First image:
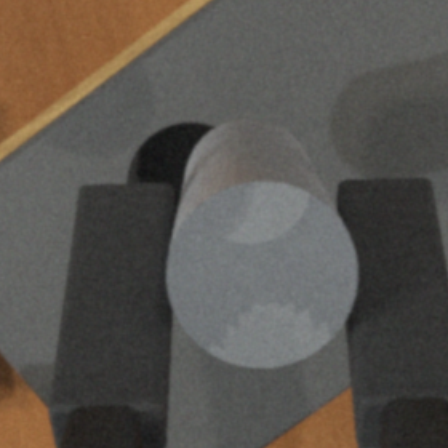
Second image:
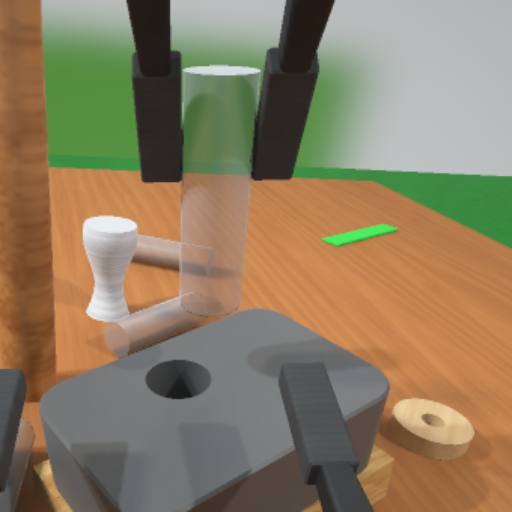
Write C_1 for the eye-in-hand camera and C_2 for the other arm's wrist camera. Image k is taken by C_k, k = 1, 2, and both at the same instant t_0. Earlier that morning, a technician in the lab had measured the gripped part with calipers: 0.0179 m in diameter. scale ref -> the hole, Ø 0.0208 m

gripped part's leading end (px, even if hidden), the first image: [248, 180]
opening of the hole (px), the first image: [191, 186]
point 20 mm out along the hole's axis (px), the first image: [185, 211]
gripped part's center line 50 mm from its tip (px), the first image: [259, 253]
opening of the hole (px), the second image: [178, 378]
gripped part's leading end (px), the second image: [209, 304]
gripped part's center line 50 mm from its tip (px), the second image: [219, 118]
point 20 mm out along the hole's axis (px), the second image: [178, 323]
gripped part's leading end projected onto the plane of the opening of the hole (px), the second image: [207, 369]
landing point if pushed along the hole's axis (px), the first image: [248, 154]

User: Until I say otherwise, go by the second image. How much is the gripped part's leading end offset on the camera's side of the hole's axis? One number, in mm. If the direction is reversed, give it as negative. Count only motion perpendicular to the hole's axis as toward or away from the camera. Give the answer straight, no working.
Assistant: -5.3

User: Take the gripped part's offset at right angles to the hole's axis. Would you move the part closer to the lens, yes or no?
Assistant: Yes

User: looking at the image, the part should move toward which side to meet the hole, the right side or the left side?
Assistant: the left side

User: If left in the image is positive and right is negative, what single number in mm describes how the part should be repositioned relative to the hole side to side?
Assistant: +9.2 mm

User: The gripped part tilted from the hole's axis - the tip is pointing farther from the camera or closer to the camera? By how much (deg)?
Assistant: closer, 2°

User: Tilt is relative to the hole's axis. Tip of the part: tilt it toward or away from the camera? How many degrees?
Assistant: Away, 2°

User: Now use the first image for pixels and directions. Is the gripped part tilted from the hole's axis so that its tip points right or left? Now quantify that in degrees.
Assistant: left, 1°
